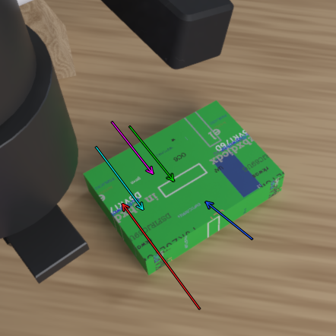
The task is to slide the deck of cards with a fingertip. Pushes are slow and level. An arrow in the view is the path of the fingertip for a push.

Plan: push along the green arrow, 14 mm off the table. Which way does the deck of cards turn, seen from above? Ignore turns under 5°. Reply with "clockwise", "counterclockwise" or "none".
counterclockwise

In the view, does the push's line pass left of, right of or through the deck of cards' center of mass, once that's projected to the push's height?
Left of it

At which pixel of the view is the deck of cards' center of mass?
[184, 182]

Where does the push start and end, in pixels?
From [129, 126] to [173, 180]
